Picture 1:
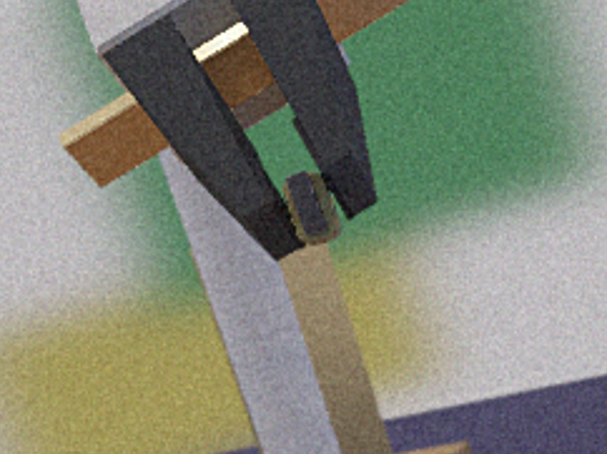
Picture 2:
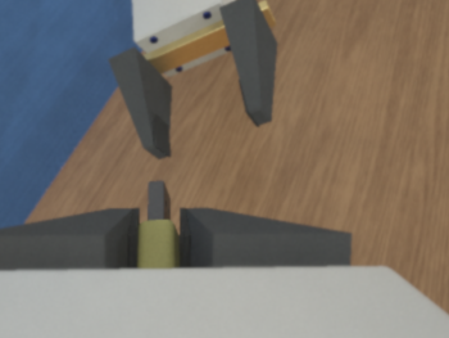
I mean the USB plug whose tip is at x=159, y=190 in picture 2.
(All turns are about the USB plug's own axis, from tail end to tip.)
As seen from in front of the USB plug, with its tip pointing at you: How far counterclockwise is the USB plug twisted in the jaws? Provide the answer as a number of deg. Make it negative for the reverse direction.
-11

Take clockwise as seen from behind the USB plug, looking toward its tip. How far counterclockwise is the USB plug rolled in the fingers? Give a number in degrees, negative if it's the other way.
11

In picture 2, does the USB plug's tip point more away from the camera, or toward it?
away

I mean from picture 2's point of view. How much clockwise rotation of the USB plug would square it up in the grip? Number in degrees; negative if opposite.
11
